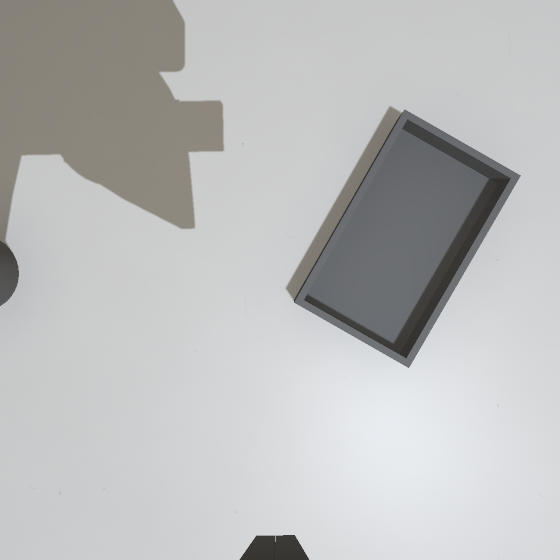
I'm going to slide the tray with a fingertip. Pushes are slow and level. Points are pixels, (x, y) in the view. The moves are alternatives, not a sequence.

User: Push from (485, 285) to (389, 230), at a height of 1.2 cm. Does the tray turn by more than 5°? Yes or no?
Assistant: No

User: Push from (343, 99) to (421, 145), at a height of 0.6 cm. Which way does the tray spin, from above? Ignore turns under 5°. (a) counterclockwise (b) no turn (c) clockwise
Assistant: c

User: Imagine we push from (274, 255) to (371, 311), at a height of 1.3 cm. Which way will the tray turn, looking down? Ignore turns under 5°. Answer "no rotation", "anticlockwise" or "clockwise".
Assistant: anticlockwise

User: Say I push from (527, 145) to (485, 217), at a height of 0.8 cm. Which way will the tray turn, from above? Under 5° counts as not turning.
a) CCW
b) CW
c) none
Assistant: b

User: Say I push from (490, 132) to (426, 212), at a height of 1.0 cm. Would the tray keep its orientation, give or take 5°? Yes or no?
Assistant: Yes

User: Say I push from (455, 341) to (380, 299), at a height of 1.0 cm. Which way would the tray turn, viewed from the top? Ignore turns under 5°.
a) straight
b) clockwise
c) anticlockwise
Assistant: b

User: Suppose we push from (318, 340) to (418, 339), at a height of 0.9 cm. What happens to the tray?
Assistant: It slides, and turns counterclockwise by about 20° (seen from above).

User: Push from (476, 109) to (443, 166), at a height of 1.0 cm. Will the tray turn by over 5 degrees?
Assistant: No.

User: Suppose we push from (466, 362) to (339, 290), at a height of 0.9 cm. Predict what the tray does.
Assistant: It slides, and turns clockwise by about 35° (seen from above).

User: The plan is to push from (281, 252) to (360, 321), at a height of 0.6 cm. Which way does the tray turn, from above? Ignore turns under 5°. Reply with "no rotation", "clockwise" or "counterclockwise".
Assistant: counterclockwise
